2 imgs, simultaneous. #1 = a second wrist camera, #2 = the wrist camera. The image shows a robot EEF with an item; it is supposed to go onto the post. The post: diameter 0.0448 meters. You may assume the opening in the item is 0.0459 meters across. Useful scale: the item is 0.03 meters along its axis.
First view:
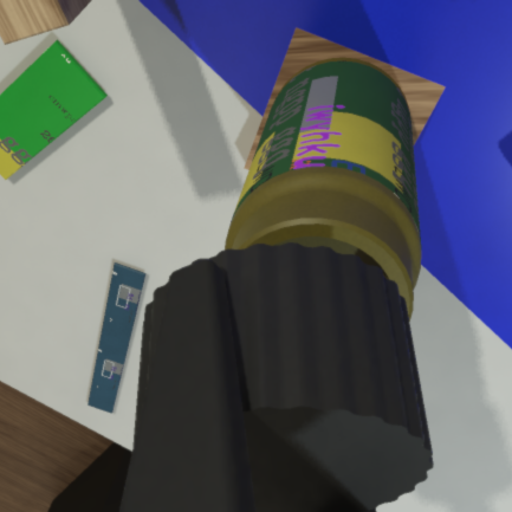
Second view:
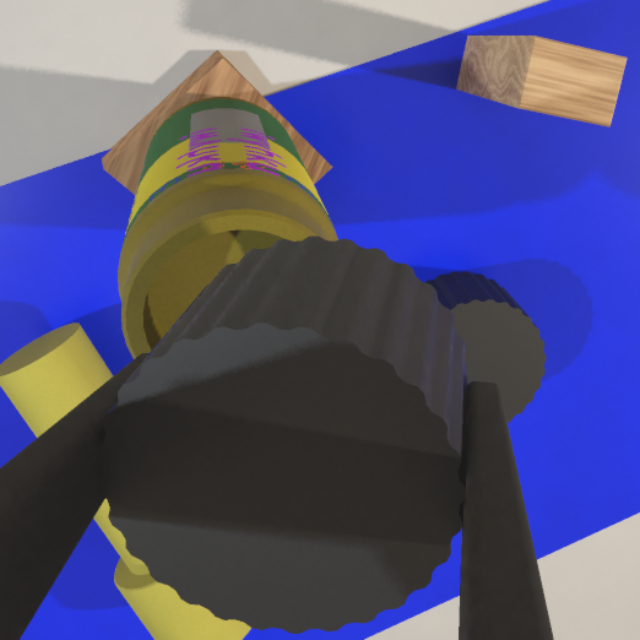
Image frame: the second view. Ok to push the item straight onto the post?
Not yet. Tilt the item's rear end 20 degrees to the right and 4 degrees away from the viewer, pivoting on its leading end. Move the item 13.3 mm to the left and 1.7 mm toward the viewer. Then guide it straight on.
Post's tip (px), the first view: (314, 305)
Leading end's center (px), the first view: (273, 328)
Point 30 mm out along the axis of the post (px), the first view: (302, 392)
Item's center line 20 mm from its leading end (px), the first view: (277, 420)
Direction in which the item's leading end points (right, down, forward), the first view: [0.01, -0.84, 0.55]
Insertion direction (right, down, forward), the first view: [0.18, -0.61, 0.77]
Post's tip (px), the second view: (239, 313)
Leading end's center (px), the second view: (324, 369)
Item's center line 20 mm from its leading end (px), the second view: (297, 441)
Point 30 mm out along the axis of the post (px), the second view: (248, 397)
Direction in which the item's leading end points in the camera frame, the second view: [0.05, -0.29, 0.96]
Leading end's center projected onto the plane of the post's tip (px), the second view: (305, 304)
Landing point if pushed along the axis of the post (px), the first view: (287, 260)
